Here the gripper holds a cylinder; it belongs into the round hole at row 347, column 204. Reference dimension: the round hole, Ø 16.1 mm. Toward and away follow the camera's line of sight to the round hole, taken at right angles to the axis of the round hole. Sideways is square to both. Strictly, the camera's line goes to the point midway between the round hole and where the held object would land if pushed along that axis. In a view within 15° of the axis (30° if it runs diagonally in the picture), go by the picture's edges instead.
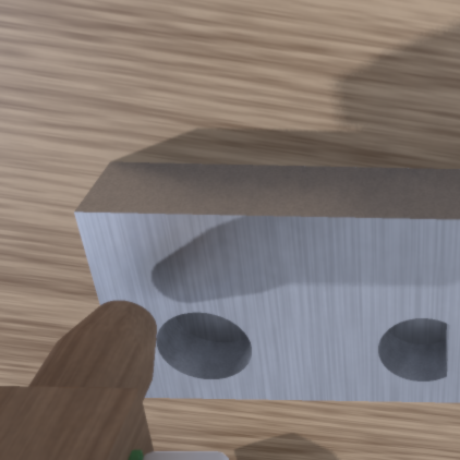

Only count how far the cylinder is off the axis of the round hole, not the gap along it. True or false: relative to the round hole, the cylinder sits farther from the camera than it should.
False
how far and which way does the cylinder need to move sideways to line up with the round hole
13 mm right
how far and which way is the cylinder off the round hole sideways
13 mm left
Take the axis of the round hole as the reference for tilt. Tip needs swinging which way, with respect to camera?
Toward the camera.
